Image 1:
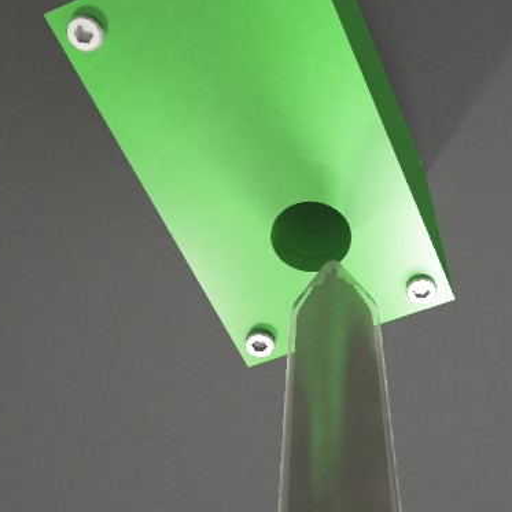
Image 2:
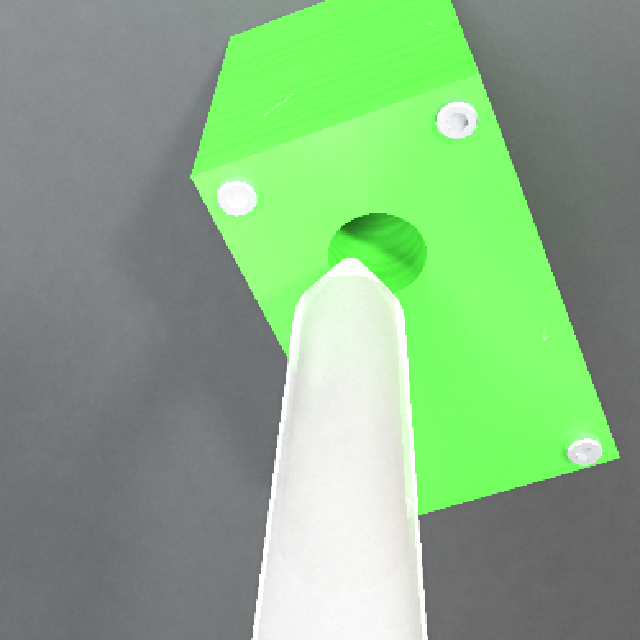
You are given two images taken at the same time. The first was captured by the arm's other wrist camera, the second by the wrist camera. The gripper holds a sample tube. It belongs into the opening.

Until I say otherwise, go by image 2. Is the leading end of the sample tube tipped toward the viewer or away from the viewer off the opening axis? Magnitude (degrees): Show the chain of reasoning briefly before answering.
If it were straight, the sample tube would be seen about 36° from end-on
It's seen about 32° from end-on
Its rear end leans 36 - 32 = 4° toward the viewer, so its leading end points away from the viewer
So: Away, 4 degrees
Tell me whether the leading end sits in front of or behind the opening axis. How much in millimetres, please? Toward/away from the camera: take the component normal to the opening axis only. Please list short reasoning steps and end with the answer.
Image 2: leading end at (350, 268), opening at (377, 255)
Image 1: leading end at (333, 268), opening at (311, 237)
Let g be the gap along the axis, d the offset away from image 2's camera, and s the offset to the right in image 2
s ≈ -4.3 mm
In image 2 it looks 1.6 mm out along the axis: 0.58 g + 0.81 d + 0.02 s = 1.6
In image 1 it looks 5.4 mm out along the axis: 0.51 g - 0.85 d + 0.16 s = 5.4
Solving: g = 7.0 mm, d = -2.9 mm
So: In front, 2.9 mm
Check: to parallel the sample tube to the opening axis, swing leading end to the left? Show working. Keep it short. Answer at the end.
Leading end at (350, 268)
50 mm back along its center line: (342, 541)
If it were straight, that would be at (362, 567)
The difference has a component of 17.5 px to the left
At about 9.94 px/mm, that's 17.5 / 9.94 = 1.8 mm
Its rear end leans asin(1.8 / 50) = 2° that way, so its leading end points to the right
So: Yes
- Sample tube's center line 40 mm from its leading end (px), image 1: (338, 445)
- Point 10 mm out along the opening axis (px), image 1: (308, 265)
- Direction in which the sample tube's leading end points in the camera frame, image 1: [-0.04, -0.46, 0.89]
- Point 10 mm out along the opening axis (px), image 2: (380, 294)
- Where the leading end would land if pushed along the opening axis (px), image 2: (349, 241)
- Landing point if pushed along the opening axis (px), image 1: (334, 249)
